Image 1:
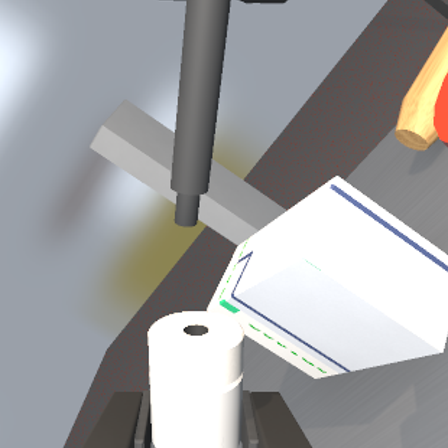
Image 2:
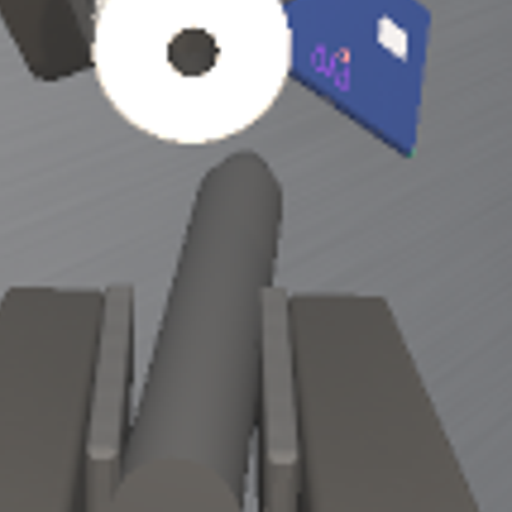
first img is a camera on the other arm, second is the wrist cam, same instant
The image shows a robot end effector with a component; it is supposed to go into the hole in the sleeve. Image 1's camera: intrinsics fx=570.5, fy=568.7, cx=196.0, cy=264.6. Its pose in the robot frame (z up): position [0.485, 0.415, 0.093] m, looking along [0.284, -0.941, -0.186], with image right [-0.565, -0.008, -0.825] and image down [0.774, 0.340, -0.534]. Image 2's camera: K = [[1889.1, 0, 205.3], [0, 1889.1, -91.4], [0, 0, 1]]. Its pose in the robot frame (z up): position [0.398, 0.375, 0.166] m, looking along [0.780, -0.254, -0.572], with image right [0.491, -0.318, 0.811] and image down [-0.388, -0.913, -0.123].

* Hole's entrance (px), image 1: (196, 330)
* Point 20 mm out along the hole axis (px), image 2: (205, 134)
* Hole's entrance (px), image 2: (192, 52)
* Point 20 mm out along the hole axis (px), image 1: (195, 224)
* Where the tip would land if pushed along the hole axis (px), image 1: (186, 319)
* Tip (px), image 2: (245, 174)
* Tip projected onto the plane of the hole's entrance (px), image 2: (228, 92)
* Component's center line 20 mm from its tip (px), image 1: (197, 110)
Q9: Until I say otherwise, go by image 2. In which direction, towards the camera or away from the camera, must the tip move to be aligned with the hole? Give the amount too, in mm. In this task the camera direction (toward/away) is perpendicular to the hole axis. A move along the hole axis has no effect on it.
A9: Towards, 4 mm
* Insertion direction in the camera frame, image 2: [-0.06, -0.25, 0.97]
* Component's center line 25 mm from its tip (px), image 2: (221, 291)
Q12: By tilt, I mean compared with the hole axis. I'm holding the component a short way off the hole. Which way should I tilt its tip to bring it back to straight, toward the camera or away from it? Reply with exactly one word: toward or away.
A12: toward
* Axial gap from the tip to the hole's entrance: 19 mm
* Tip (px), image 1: (185, 222)
